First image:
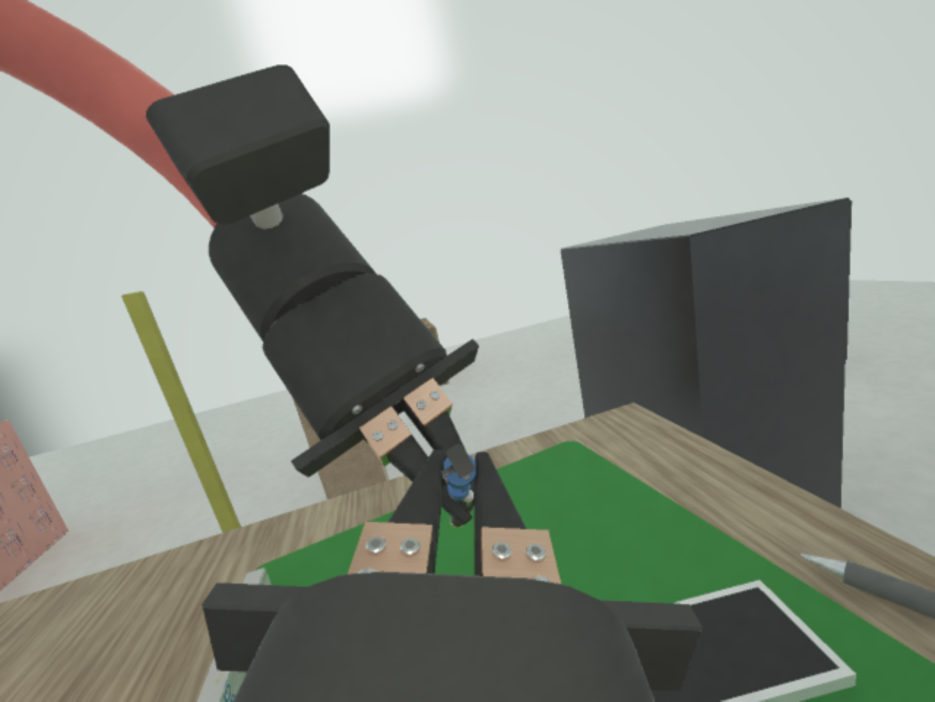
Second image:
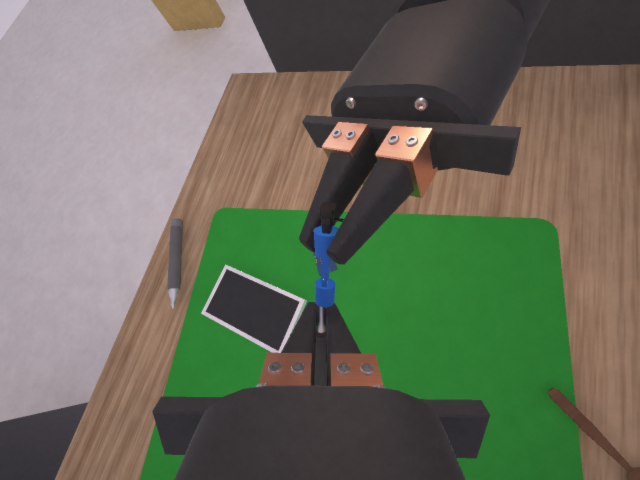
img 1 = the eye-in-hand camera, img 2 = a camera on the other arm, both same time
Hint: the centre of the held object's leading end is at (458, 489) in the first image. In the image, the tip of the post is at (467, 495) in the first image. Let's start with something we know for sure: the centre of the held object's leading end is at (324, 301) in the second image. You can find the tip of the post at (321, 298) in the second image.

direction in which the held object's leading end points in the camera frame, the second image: [-0.02, 0.90, 0.44]
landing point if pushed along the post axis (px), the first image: (458, 489)
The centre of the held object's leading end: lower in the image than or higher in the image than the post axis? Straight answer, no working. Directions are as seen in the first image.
higher
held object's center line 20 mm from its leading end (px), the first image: (459, 479)
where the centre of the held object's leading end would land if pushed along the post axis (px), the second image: (324, 303)
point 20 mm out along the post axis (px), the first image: (471, 486)
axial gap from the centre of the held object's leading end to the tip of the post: 1 mm
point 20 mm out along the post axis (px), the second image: (320, 263)
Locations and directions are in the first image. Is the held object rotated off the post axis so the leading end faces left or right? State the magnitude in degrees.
2.5° right
